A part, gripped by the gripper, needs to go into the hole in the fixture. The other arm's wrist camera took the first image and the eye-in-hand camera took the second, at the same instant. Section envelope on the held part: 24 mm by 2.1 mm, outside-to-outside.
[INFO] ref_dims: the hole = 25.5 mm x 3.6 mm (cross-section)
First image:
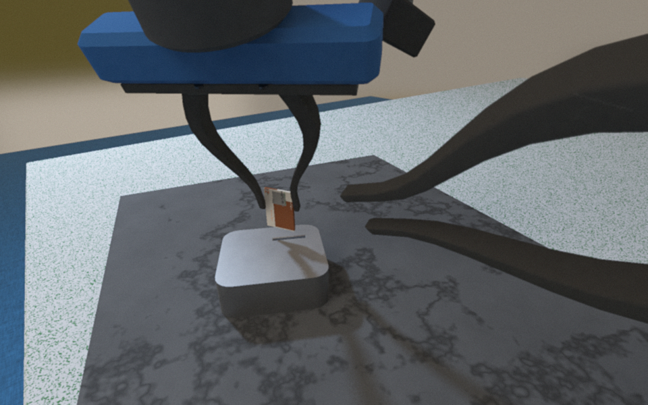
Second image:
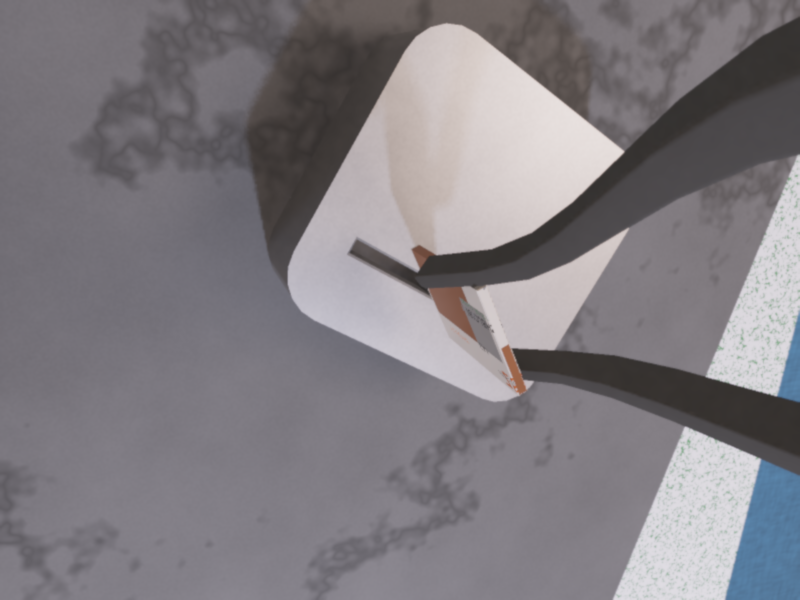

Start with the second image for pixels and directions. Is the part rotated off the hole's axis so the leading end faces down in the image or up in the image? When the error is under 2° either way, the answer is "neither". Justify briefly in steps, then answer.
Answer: Leading end at (434,292)
30 mm back along its center line: (498,339)
If it were straight, that would be at (498,339)
The difference has a component of 0.0 px up in the image
At about 5.08 px/mm, that's 0.0 / 5.08 = 0.0 mm
Its back end leans asin(0.0 / 30) = 0° that way
So: neither

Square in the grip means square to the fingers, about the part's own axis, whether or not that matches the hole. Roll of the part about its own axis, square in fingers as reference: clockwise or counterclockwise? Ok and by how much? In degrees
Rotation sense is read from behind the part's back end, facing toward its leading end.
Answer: clockwise, 14°

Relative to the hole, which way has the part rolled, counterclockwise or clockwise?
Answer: clockwise

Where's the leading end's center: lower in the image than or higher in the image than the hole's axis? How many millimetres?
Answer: lower, 2.8 mm
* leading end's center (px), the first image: (281,227)
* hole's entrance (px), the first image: (289,237)
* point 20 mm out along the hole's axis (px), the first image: (287,215)
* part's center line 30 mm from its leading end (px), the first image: (278,192)
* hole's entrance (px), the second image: (398,271)
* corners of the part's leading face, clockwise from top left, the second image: (410,248), (418,244), (456,332), (448,337)
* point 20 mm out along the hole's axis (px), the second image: (432,296)
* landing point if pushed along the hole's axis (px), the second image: (418,280)
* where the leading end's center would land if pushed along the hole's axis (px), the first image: (282,238)
